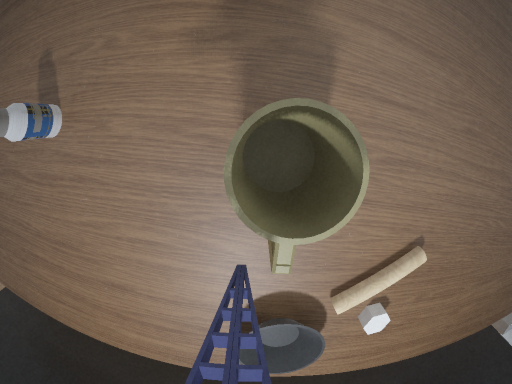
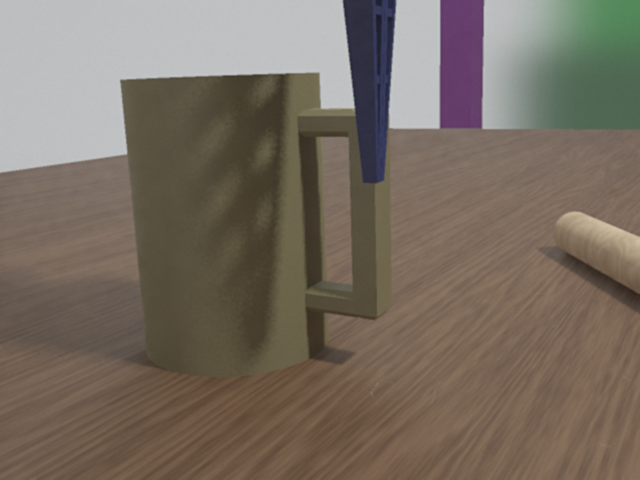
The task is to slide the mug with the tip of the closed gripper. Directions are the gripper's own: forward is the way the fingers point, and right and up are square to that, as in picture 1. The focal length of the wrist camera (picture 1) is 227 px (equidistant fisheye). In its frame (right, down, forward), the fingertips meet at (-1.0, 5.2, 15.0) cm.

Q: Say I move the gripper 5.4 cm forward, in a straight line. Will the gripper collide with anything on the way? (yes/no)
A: no

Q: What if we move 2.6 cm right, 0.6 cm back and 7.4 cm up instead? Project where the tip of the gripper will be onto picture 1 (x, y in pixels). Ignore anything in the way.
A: (284, 158)

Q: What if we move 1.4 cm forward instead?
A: (242, 256)
